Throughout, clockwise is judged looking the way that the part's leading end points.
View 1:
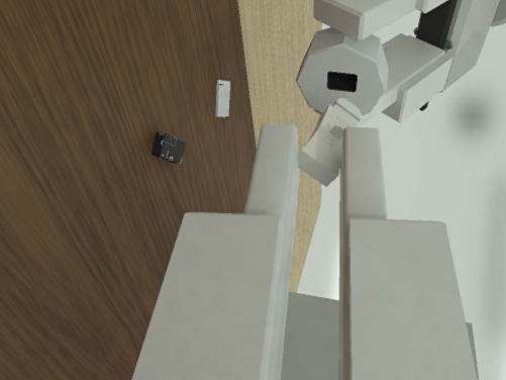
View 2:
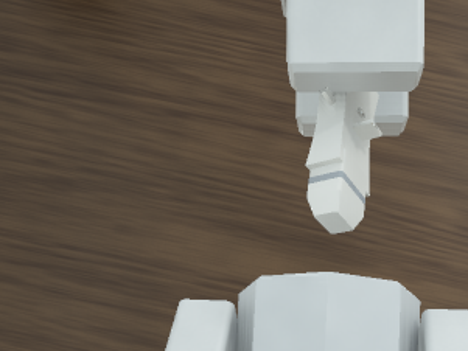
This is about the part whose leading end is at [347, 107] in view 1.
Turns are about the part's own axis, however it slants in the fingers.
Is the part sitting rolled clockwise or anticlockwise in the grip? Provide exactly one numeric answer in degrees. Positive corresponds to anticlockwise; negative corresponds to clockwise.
-29.5
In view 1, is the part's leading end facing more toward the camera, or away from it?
Away
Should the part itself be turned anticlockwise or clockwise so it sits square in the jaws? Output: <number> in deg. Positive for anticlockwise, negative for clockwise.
29.5
